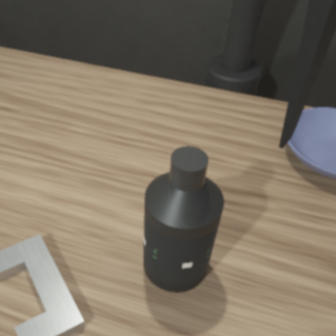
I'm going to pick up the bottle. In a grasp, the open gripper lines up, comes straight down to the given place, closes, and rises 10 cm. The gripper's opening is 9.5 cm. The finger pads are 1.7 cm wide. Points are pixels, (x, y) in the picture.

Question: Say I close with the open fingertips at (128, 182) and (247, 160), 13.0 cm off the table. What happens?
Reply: It's held firmly, and lifts cleanly.
